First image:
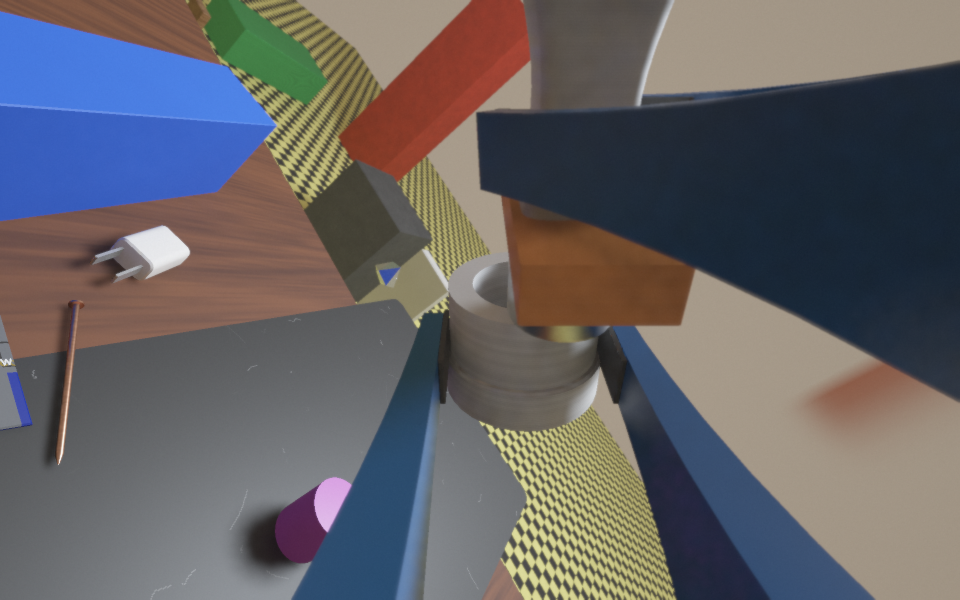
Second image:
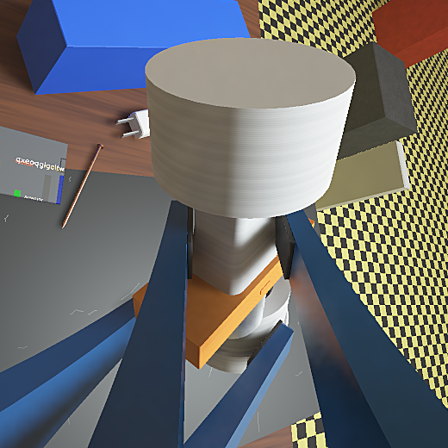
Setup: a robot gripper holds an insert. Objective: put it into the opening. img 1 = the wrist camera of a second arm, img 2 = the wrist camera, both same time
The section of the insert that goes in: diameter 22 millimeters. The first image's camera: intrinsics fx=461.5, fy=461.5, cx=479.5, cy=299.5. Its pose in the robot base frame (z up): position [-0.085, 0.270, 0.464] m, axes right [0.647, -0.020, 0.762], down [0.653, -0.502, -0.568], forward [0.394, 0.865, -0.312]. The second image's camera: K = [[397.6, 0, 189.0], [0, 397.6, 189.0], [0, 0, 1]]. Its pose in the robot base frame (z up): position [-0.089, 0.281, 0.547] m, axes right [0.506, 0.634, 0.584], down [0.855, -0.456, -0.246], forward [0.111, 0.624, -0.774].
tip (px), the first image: (559, 313)
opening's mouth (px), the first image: (525, 283)
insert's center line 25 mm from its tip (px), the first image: (570, 197)
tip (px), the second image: (228, 310)
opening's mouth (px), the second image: (238, 277)
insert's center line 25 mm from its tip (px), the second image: (232, 255)
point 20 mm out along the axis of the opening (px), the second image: (242, 235)
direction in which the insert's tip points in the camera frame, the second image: [0.01, 0.81, 0.59]
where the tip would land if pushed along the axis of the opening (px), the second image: (228, 310)
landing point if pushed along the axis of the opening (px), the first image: (558, 314)

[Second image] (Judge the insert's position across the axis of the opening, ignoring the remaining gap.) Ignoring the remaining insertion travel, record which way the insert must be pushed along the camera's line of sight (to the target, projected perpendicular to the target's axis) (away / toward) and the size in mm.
Away, 15.0 mm

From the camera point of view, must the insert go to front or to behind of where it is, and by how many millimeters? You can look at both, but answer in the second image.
To behind, 15.0 mm

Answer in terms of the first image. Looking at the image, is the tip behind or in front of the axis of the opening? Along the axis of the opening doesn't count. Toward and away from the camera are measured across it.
in front

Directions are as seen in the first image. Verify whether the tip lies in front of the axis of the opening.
yes

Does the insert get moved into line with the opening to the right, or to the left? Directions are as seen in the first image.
left

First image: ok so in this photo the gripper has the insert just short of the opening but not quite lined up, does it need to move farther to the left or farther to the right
farther to the left
